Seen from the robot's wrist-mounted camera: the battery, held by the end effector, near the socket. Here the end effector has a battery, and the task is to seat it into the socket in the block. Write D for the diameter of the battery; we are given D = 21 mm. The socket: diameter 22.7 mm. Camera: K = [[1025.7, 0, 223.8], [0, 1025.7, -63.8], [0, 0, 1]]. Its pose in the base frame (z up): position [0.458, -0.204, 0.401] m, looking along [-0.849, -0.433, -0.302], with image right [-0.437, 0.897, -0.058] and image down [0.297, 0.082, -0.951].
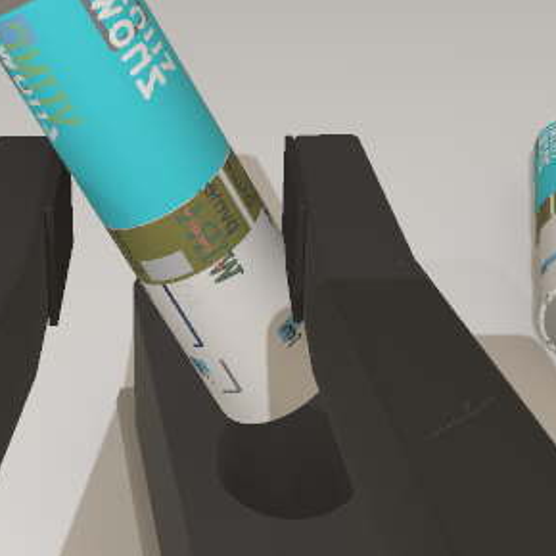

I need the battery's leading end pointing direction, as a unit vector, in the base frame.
[-0.15, 0.40, -0.91]
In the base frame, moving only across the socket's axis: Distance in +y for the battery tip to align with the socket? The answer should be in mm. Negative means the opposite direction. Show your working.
Move right ≈ 1.7 mm, along [-0.36, 0.93, -0.07]
Move away from the camera ≈ -4.1 mm, along [-0.93, -0.36, -0.02]
y: 1.7 × 0.93 + -4.1 × -0.36 = 3.1 mm
Final answer: 3.1
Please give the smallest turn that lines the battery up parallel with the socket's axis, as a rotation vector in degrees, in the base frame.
[-27, -11, -1]
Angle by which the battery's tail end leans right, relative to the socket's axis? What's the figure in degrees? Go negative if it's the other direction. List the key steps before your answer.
Leading end at (280, 368)
50 mm back along its center line: (114, 98)
If it were straight, that would be at (290, 62)
The difference has a component of 174.9 px left
At about 7.21 px/mm, that's 174.9 / 7.21 = 24.3 mm
Its tail end leans asin(24.3 / 50) = 29° that way, so its leading end points right
Final answer: -29
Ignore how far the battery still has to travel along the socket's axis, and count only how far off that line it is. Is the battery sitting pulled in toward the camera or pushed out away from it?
Pushed out away from the camera, 4.1 mm.
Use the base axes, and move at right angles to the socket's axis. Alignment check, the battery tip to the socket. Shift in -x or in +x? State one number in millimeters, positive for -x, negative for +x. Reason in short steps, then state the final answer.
Move right ≈ 1.7 mm, along [-0.36, 0.93, -0.07]
Move away from the camera ≈ -4.1 mm, along [-0.93, -0.36, -0.02]
x: 1.7 × -0.36 + -4.1 × -0.93 = 3.2 mm
Final answer: -3.2
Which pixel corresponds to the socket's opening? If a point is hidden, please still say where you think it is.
(288, 456)
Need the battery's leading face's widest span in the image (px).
141
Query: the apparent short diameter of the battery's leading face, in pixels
84
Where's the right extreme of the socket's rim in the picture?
(364, 462)
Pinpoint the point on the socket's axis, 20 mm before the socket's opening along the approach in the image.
(292, 344)
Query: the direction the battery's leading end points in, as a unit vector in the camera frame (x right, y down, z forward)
[0.48, 0.85, 0.23]
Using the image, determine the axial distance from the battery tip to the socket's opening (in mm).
12.4
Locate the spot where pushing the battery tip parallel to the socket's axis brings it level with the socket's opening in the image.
(278, 435)
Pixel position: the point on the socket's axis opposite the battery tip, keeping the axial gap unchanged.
(291, 388)
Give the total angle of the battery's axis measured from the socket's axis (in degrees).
29
